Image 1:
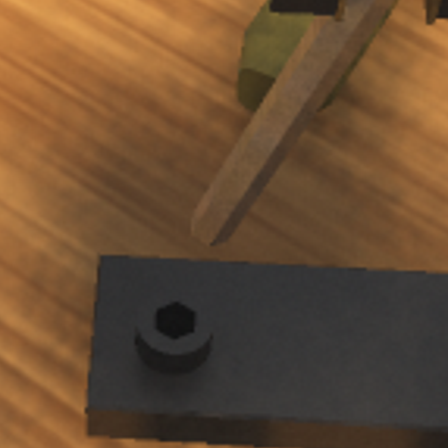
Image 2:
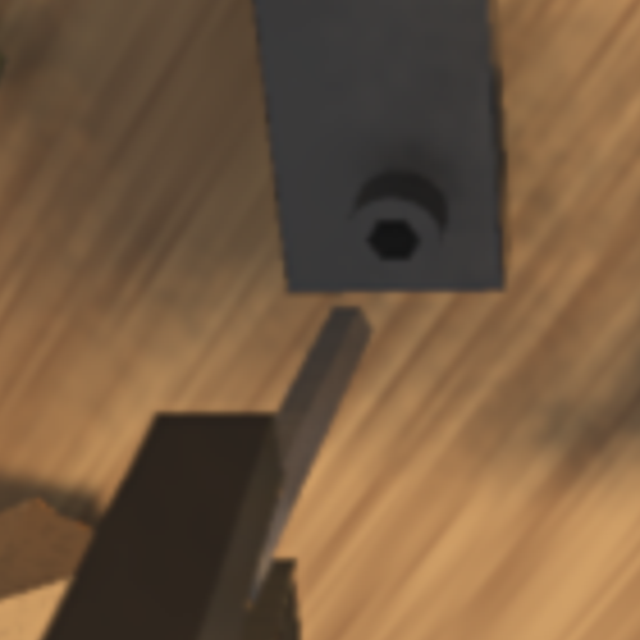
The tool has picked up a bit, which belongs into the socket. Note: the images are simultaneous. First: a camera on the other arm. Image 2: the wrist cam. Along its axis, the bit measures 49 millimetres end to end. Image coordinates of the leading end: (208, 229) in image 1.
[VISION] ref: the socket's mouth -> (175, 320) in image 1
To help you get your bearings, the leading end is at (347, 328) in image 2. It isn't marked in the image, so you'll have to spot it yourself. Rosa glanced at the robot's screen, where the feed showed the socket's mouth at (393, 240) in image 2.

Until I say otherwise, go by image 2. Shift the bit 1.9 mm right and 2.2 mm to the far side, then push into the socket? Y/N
No. Tilt the bit's rear end 4 deg right and 15 deg to the far side, pivoting on its leading end. Then make that move, and slide it straight in.
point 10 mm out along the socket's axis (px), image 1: (179, 275)
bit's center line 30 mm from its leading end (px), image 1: (328, 46)
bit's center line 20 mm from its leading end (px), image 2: (299, 427)
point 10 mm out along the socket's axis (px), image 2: (377, 303)
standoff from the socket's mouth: 17.3 mm
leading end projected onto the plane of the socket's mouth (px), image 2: (378, 216)
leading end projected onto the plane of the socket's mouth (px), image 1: (198, 313)
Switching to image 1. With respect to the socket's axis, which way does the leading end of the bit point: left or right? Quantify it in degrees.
left, 16 deg
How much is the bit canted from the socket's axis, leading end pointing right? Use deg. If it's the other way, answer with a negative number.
-16
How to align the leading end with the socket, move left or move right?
left
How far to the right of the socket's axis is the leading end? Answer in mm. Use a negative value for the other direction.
2.6
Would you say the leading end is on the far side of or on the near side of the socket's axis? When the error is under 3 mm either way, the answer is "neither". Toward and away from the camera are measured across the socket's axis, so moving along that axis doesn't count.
neither
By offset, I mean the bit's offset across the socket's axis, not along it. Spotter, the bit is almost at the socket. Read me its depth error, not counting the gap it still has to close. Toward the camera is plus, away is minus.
-1.3 mm
